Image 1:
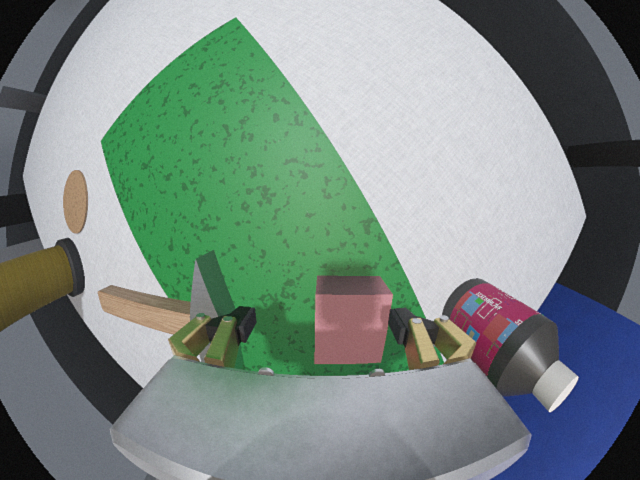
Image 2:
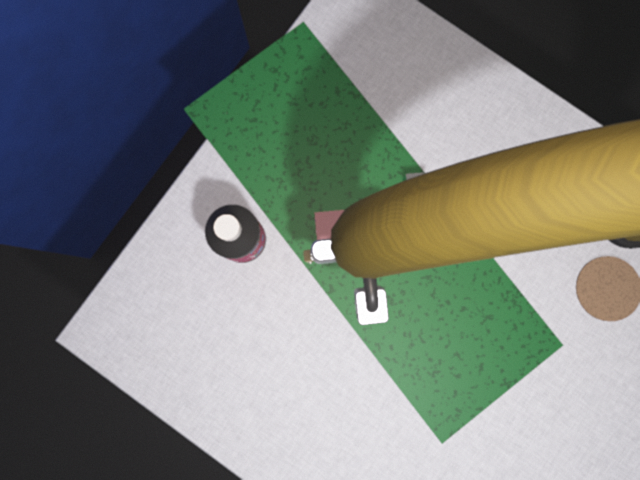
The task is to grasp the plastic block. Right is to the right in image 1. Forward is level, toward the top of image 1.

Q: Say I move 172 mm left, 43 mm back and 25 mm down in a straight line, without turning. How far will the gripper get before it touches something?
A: All the way
